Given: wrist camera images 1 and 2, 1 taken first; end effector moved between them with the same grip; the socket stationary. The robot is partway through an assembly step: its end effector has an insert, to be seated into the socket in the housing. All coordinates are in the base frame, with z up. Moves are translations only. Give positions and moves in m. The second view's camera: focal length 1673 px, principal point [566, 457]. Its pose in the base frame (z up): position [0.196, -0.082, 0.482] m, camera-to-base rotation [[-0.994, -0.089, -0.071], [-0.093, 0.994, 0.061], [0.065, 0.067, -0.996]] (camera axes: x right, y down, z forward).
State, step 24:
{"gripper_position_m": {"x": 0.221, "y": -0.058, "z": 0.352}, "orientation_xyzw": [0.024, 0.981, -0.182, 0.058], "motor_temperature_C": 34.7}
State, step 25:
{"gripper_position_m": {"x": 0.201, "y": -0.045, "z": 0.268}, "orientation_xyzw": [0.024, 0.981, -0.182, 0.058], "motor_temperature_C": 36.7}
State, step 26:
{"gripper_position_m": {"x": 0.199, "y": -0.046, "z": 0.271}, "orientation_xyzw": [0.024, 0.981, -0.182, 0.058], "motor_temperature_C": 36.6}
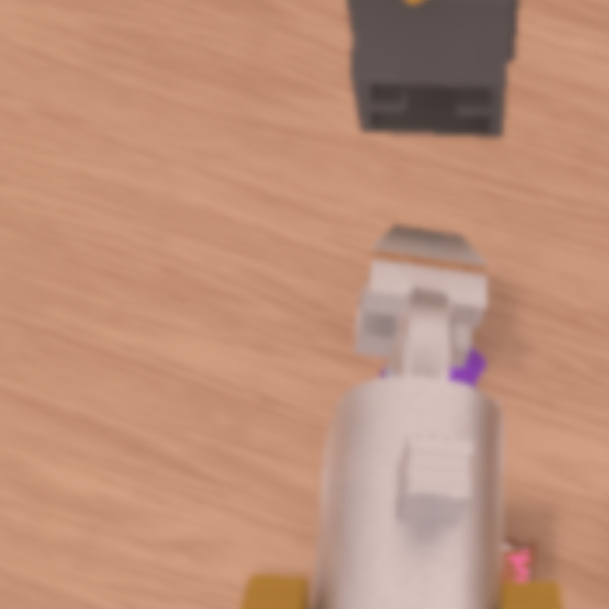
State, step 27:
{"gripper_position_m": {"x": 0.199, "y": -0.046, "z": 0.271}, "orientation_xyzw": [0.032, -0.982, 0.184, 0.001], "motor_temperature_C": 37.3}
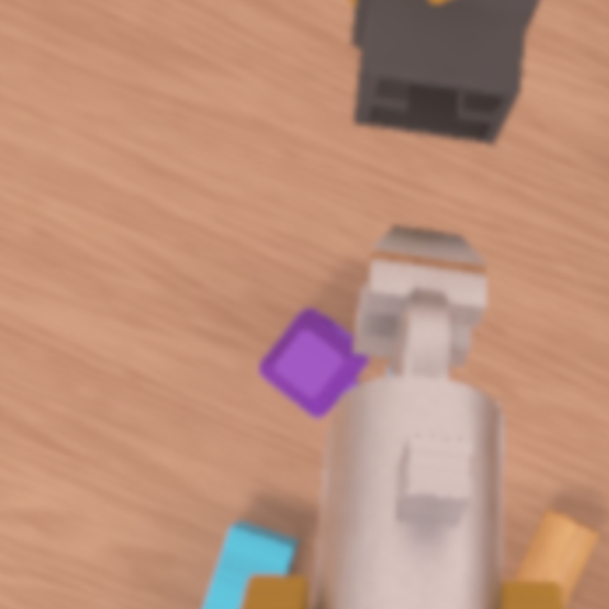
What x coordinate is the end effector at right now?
0.199
